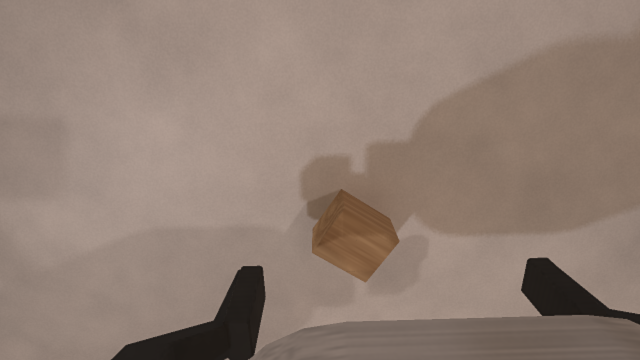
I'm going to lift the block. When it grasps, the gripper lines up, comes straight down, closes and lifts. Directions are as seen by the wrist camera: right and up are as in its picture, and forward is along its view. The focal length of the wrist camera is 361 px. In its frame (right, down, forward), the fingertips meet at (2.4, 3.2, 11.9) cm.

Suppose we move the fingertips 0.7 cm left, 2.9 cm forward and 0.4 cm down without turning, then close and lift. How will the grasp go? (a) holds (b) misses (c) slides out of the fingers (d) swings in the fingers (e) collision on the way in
c
